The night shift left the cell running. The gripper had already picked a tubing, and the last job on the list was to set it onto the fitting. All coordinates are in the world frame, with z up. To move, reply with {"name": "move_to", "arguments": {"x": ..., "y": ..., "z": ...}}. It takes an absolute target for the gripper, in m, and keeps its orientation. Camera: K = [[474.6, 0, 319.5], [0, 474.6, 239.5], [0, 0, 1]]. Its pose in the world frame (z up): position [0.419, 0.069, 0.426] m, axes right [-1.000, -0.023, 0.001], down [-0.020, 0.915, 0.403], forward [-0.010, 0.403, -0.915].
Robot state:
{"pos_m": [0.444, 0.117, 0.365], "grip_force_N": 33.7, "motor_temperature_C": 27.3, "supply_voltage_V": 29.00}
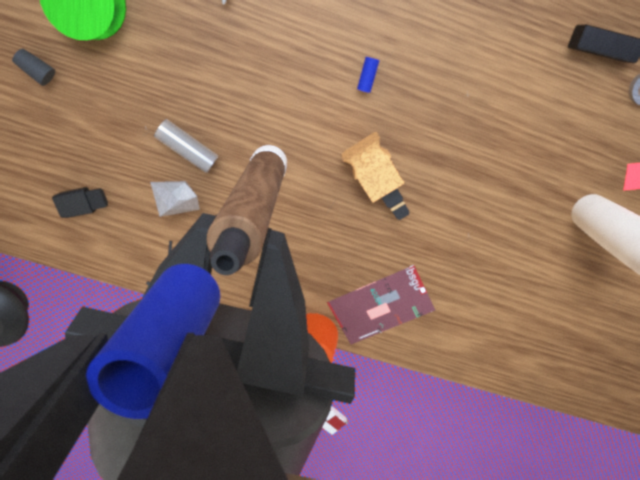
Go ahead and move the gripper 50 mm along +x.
{"name": "move_to", "arguments": {"x": 0.494, "y": 0.117, "z": 0.365}}
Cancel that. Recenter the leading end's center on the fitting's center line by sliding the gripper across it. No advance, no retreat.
{"name": "move_to", "arguments": {"x": 0.442, "y": 0.122, "z": 0.365}}
